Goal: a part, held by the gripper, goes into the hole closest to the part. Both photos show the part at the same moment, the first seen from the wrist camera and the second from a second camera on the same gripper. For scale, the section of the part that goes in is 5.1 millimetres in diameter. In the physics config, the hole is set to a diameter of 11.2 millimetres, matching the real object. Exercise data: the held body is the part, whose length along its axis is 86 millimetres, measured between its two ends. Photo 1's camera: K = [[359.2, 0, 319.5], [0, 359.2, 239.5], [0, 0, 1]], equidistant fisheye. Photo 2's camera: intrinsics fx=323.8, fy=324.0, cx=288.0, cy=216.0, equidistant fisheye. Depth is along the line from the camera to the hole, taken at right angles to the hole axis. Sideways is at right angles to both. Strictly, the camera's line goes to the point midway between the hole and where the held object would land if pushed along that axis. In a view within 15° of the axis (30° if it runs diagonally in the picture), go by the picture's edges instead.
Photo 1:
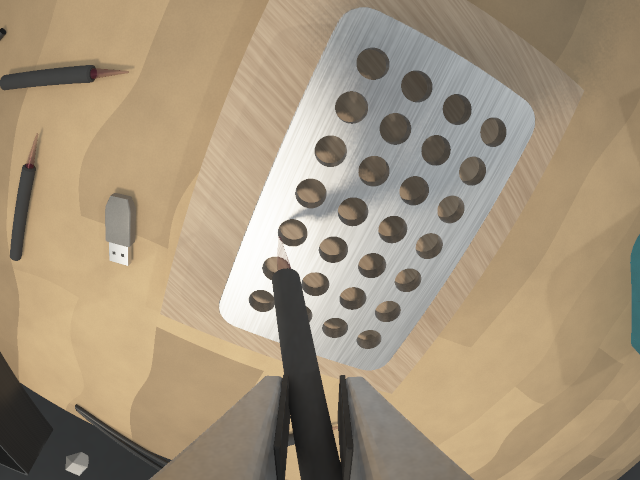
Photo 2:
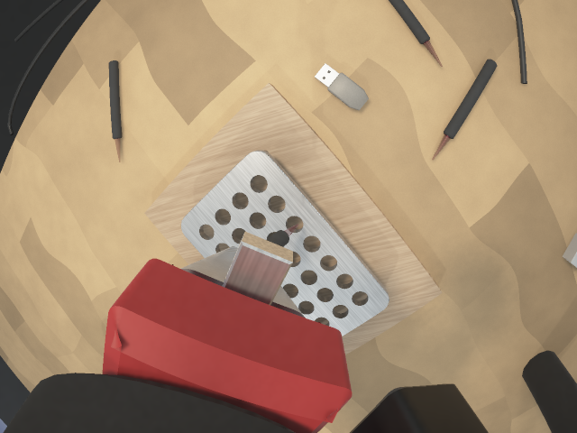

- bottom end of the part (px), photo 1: [279, 237]
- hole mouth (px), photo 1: [292, 233]
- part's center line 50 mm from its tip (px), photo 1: [299, 358]
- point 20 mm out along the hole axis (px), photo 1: [288, 257]
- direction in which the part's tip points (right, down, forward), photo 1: [-0.18, -0.60, 0.78]
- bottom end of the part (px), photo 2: [298, 224]
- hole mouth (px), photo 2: [294, 224]
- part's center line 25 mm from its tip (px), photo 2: [278, 240]
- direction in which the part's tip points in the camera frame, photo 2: [0.43, -0.31, 0.84]
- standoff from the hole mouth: 9 mm
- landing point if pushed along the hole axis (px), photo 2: [299, 220]
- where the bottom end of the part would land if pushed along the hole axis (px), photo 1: [281, 228]

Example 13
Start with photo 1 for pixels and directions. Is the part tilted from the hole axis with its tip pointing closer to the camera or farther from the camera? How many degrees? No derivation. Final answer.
closer, 11°

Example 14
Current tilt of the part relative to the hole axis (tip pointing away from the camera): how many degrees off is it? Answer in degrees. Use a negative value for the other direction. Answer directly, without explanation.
-11

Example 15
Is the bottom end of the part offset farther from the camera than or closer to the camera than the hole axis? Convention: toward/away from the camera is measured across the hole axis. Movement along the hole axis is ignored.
closer

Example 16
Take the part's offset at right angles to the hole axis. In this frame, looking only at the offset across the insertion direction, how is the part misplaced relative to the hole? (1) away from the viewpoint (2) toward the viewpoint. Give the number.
2

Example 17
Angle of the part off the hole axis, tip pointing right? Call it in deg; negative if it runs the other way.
-13

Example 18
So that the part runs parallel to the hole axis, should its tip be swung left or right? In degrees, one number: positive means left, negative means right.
-13

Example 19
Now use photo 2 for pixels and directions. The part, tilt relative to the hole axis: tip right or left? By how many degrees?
right, 13°
